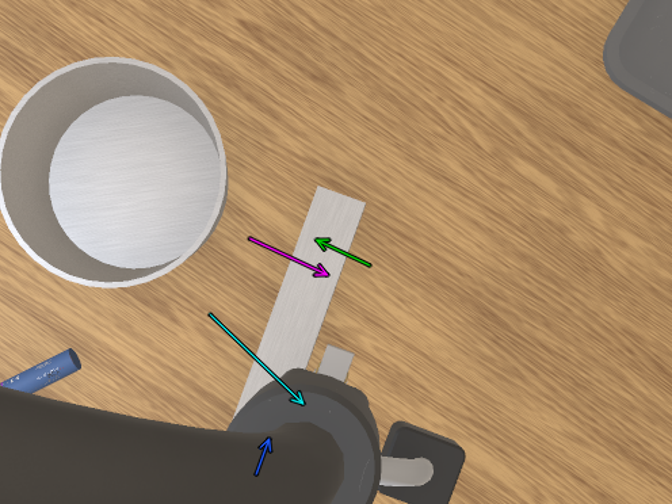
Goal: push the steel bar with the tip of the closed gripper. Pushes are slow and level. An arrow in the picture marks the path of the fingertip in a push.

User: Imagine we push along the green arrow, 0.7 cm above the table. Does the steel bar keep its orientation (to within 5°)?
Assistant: No
